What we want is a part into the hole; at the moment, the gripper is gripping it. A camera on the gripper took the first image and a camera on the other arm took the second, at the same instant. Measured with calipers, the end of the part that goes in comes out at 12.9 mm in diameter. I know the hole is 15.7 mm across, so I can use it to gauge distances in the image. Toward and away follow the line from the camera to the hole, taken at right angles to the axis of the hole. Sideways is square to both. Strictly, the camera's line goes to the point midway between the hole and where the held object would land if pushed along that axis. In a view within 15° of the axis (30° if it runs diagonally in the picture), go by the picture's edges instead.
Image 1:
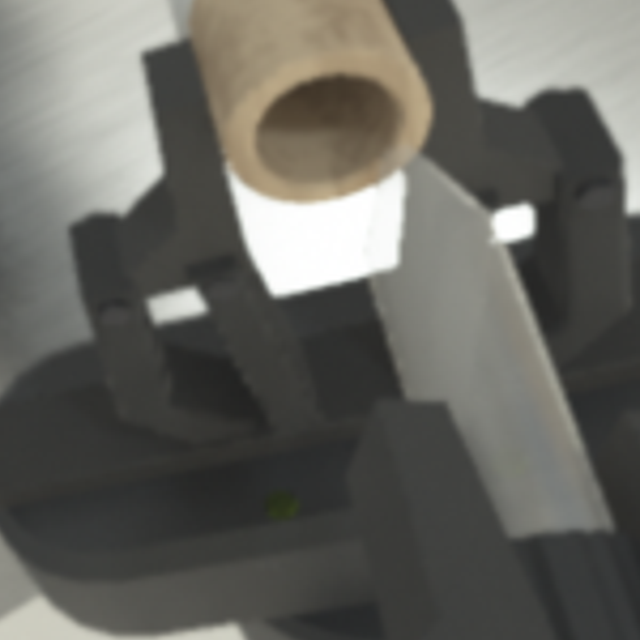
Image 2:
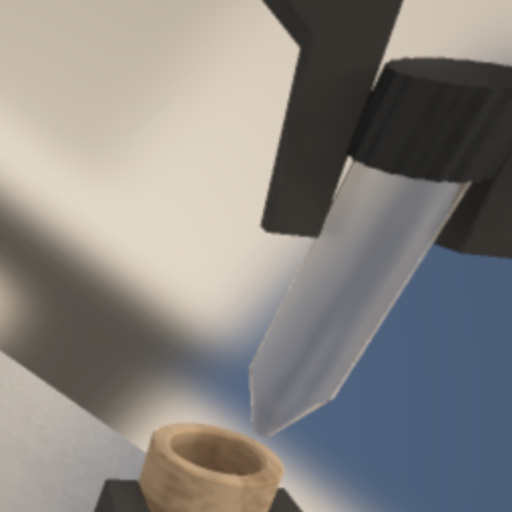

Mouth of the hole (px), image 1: (326, 133)
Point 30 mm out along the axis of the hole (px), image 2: (271, 292)
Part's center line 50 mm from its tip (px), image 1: (551, 595)
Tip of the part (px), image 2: (262, 430)

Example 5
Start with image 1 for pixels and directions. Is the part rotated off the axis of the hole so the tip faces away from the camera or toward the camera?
Toward
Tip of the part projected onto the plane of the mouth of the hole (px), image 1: (385, 126)
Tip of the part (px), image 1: (398, 155)
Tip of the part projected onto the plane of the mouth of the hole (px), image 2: (253, 455)
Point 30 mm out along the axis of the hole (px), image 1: (399, 320)
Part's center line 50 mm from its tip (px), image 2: (428, 137)
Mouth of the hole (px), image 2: (215, 450)
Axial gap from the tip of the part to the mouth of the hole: 5 mm

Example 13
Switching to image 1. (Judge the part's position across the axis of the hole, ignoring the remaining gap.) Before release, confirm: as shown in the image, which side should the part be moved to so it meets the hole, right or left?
Left

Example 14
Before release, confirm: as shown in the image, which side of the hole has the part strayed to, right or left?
Right

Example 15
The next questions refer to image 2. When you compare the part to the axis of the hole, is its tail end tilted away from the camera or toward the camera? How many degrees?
Toward, 12 degrees
